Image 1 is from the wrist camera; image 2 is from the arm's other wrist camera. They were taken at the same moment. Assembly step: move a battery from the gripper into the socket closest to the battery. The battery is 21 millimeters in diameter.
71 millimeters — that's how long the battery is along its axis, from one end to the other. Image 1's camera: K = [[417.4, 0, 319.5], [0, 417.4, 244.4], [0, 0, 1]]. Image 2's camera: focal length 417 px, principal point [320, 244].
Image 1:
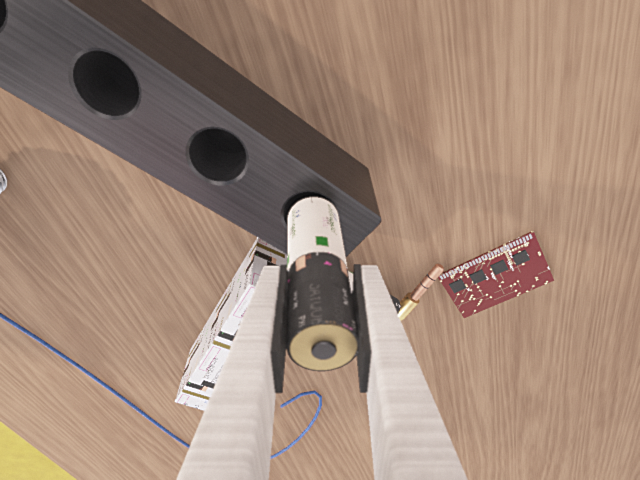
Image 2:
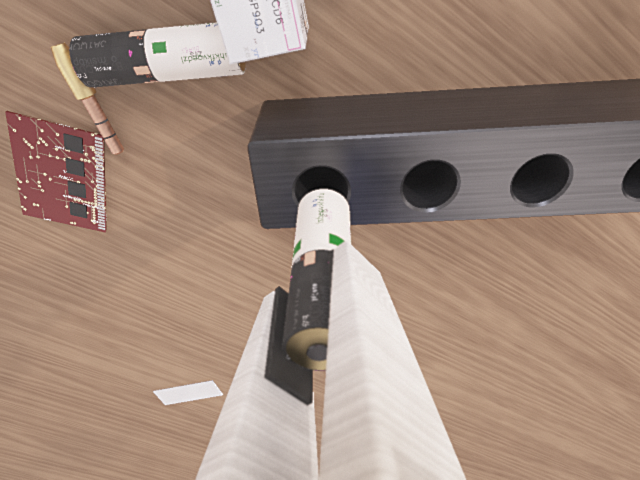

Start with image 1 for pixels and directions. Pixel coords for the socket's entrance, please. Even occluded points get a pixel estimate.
[309, 215]
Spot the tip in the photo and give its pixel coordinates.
[313, 219]
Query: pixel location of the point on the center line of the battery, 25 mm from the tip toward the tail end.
[316, 254]
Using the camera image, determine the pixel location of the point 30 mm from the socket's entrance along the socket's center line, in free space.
[308, 257]
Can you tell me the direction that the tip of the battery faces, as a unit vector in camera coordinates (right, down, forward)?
[-0.06, -0.57, 0.82]
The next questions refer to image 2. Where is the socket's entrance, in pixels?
[321, 192]
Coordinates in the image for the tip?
[323, 210]
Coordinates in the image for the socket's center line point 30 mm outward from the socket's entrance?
[321, 233]
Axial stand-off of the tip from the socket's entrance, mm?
8.3 mm
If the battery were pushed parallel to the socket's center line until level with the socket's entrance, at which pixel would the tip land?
[323, 200]
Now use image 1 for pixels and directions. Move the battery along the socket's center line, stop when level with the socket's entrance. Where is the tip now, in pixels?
[313, 208]
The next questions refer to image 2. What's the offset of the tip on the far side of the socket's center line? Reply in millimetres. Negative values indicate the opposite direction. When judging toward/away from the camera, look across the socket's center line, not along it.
3.9
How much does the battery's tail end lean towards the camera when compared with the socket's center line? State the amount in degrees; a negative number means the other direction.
-2
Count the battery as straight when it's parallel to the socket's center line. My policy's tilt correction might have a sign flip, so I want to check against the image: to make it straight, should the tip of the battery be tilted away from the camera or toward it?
The tip should be tilted away from the camera.
